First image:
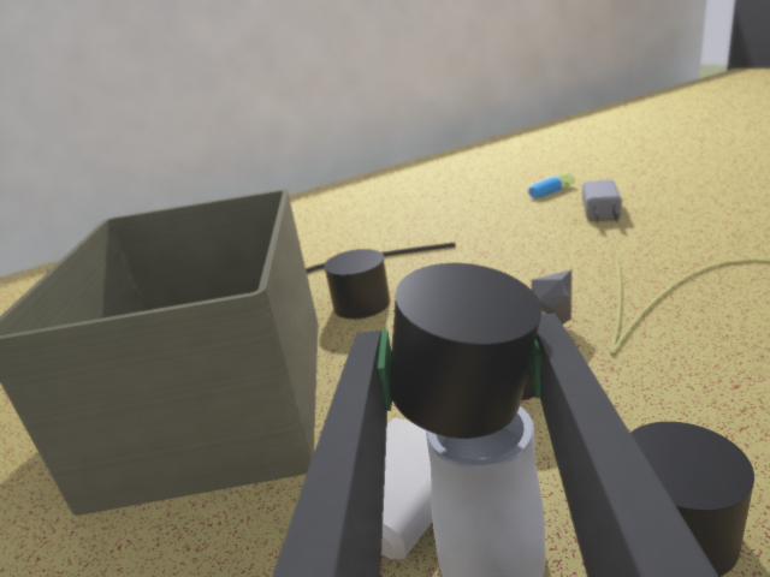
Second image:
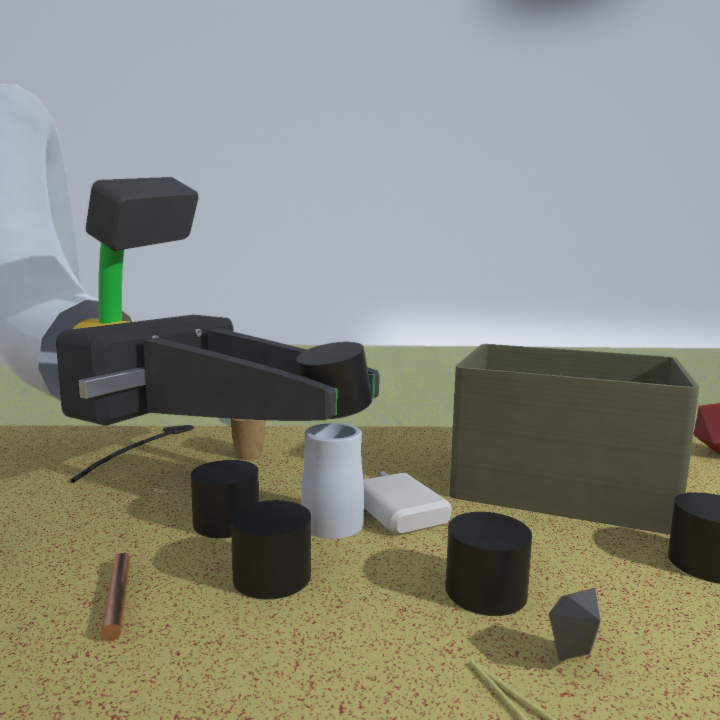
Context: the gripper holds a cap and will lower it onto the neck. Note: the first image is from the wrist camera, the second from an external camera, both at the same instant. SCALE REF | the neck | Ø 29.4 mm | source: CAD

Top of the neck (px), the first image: (479, 427)
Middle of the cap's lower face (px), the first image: (454, 389)
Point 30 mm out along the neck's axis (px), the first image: (470, 334)
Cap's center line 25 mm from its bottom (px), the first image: (466, 312)
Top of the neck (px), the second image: (333, 431)
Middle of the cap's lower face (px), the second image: (339, 404)
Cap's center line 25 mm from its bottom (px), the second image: (331, 359)
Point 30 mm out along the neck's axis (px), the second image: (333, 374)
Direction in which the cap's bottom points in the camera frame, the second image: [0.16, 0.94, 0.31]
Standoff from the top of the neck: 12.9 mm
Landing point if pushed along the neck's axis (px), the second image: (339, 428)
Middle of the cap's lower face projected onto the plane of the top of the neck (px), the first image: (458, 427)
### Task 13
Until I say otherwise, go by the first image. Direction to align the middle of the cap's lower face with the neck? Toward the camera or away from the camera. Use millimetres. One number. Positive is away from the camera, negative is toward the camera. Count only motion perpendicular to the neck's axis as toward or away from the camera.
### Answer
-0.5
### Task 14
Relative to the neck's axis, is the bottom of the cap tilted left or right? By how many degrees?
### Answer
Left, 12°
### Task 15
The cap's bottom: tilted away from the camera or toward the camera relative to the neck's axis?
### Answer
Away
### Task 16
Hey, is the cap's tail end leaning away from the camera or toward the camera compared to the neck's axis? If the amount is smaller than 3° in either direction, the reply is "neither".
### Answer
Toward
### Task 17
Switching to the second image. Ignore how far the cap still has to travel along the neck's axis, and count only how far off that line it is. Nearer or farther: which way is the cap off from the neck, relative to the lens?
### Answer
Farther
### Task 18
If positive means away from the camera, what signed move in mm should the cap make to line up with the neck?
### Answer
-4.5 mm
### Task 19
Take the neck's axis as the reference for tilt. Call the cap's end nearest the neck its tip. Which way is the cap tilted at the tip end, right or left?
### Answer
Right
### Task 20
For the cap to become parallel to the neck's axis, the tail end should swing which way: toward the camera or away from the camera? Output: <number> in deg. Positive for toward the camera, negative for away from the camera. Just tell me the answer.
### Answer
-7
